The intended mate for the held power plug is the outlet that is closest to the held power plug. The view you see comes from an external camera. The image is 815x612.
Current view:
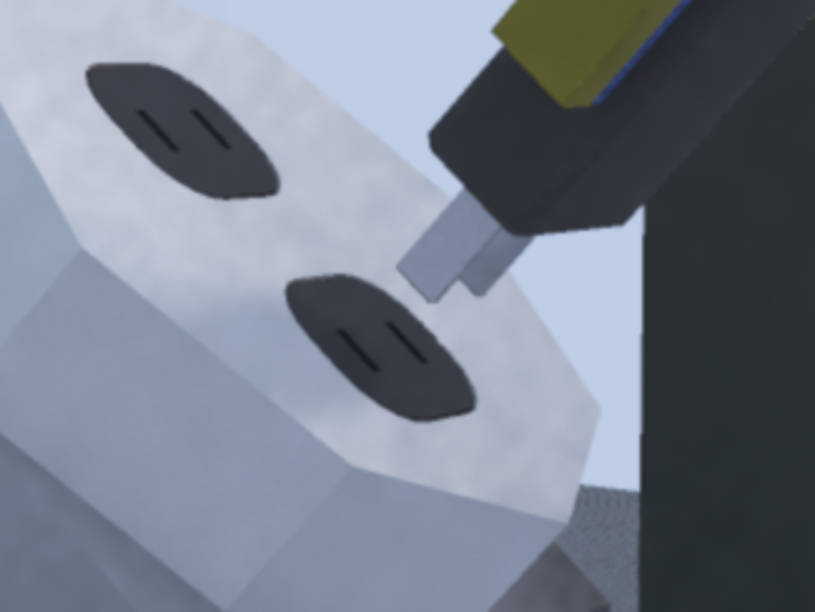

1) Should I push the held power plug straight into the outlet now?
Yes. It's lined up and straight, so guide it straight in.
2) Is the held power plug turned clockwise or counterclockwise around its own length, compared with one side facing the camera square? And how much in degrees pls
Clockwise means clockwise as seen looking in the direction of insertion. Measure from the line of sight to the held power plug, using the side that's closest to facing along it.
clockwise, 16.8°
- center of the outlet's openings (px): [382, 346]
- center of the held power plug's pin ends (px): [438, 283]
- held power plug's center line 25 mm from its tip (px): [573, 129]
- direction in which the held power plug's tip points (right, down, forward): [-0.63, 0.71, 0.31]
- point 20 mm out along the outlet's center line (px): [489, 225]
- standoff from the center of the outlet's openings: 10.5 mm
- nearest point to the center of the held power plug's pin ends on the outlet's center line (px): [438, 283]
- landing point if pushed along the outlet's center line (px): [382, 346]
